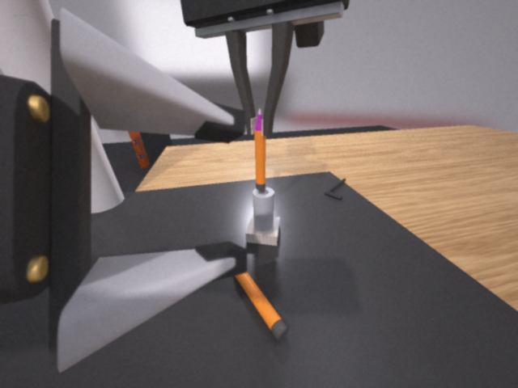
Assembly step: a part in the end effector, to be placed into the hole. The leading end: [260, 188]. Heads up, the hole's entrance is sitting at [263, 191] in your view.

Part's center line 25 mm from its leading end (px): [260, 169]
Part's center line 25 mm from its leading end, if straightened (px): [260, 169]

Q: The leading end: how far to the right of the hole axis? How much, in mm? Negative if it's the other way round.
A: -3.2
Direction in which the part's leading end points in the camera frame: [0.01, 0.86, 0.50]

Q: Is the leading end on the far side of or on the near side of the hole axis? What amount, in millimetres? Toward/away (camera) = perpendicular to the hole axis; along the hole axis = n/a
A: Can't tell exactly from this view: somewhere between 3.0 mm to the far side and 14.0 mm to the far side. I'd look again from closer, or from another side.
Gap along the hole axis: 1.2 mm
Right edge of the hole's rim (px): [268, 191]
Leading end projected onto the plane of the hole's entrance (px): [260, 189]
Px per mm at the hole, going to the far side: 0.4
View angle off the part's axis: 61°
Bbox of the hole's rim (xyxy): [258, 189, 268, 194]
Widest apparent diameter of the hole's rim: 10 px
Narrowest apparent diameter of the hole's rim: 5 px
